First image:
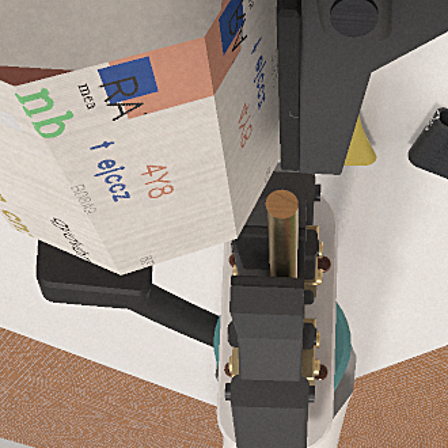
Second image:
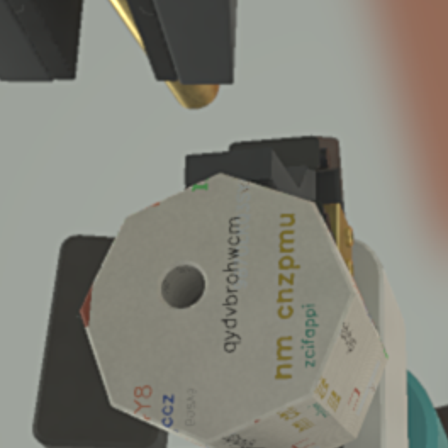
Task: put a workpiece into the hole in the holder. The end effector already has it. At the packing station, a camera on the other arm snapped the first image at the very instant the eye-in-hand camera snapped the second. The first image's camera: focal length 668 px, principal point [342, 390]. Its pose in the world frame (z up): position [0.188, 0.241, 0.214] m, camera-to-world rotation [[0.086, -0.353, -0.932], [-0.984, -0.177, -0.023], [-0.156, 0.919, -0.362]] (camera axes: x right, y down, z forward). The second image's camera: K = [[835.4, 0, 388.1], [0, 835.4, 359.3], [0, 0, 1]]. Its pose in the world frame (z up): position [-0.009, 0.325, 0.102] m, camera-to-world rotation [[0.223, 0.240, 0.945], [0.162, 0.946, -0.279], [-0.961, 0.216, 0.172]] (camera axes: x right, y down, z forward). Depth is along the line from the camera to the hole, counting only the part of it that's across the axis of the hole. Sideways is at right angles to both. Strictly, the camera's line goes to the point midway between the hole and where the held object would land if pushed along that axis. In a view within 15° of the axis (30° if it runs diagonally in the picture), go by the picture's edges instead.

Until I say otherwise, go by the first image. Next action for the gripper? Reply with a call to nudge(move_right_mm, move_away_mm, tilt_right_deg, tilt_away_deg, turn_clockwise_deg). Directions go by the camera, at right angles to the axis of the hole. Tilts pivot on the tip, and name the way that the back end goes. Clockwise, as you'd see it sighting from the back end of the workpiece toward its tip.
nudge(-19.9, -6.8, 0, 0, 0)

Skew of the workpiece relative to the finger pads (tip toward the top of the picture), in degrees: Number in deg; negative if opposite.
11
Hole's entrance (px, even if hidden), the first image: [154, 172]
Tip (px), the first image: [281, 204]
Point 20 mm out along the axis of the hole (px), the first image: [176, 238]
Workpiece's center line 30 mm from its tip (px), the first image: [283, 273]
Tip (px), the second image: [197, 88]
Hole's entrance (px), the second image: [181, 285]
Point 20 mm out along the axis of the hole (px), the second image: [126, 234]
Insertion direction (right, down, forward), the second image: [0.14, 0.26, 0.96]
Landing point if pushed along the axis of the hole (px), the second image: [251, 176]
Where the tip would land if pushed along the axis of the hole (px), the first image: [279, 117]

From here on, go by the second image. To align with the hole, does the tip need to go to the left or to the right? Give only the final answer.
Left

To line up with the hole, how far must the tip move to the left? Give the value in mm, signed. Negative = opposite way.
19.6
